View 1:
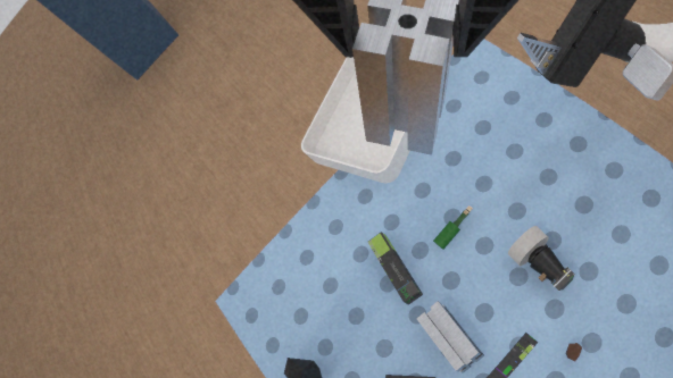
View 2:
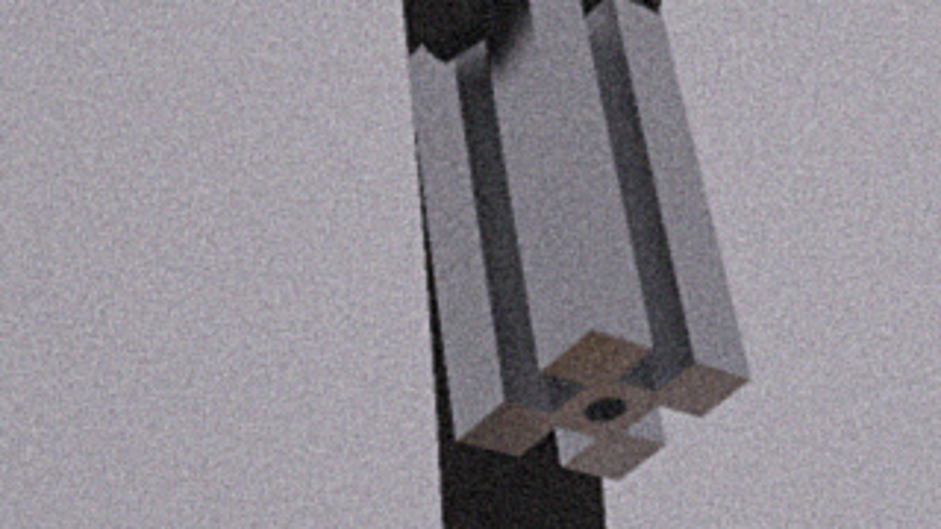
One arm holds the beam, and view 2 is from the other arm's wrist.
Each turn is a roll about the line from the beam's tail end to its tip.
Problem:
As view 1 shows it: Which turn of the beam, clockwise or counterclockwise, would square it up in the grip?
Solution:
counterclockwise
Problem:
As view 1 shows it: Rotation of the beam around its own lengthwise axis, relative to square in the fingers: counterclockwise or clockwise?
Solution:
clockwise
